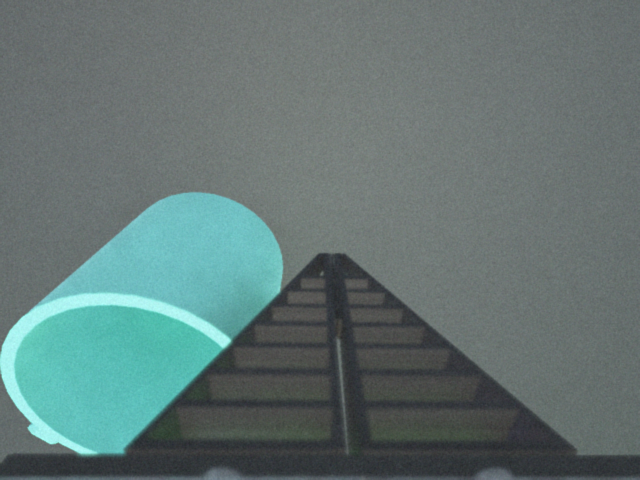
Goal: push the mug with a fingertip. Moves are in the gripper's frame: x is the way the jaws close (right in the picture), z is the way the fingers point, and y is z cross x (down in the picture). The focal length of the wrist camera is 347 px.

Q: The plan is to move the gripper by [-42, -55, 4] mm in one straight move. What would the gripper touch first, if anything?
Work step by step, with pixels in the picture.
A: Path of the gripper's tip: [331, 261] to [174, 67]
Height above the table: 50 mm to 47 mm
Nothing is in the way.
Answer: Nothing

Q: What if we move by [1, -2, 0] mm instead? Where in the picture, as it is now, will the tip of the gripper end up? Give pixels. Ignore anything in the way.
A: [334, 256]

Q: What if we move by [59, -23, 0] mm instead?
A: [531, 197]

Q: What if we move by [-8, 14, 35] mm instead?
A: [308, 247]

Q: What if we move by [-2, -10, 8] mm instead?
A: [326, 223]

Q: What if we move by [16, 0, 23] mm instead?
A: [371, 232]

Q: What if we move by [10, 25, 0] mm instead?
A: [356, 322]

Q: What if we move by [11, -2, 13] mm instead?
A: [360, 239]

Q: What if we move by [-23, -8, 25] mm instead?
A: [267, 208]
